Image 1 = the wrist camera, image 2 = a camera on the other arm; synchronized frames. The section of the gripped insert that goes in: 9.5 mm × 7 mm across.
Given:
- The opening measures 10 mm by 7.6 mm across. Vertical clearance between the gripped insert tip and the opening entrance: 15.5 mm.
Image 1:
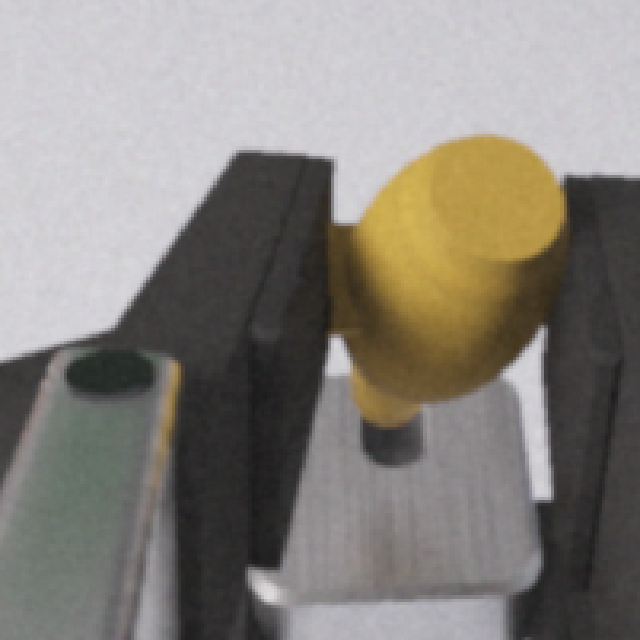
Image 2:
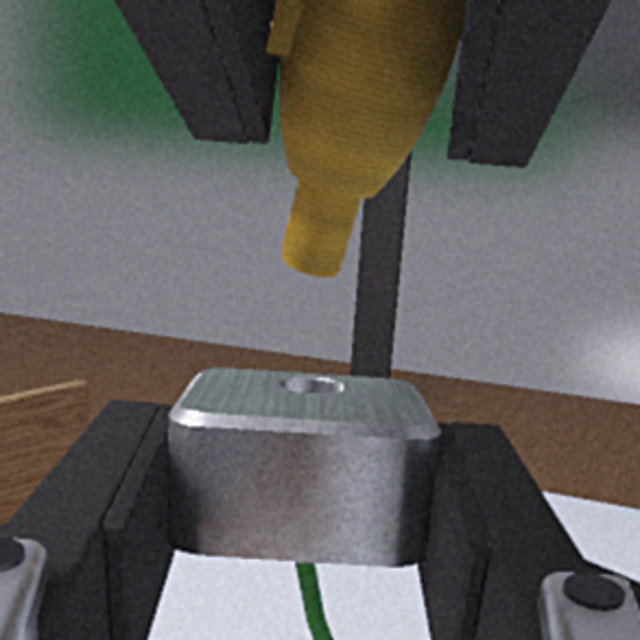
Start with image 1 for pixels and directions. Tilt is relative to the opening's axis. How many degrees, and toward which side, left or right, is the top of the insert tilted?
12 degrees, right
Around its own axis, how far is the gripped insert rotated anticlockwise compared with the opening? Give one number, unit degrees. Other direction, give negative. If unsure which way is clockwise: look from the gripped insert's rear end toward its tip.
4
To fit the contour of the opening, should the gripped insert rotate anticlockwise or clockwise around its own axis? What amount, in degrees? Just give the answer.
clockwise, 4°
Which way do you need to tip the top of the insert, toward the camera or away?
away
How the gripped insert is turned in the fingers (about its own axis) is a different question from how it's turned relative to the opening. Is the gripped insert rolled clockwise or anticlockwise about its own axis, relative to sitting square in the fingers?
anticlockwise
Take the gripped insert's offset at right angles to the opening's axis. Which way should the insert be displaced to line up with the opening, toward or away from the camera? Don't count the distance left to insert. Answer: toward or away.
away
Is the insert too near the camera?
Yes
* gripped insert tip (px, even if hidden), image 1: (385, 382)
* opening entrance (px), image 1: (394, 428)
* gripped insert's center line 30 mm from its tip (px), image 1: (465, 249)
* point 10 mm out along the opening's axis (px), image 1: (394, 372)
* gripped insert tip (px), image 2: (310, 260)
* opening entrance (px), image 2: (311, 384)
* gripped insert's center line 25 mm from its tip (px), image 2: (375, 20)
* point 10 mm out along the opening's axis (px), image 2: (316, 304)
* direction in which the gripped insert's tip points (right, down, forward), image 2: [-0.26, 0.76, 0.60]
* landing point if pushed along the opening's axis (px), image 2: (302, 392)
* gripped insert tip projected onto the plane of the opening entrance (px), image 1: (386, 470)
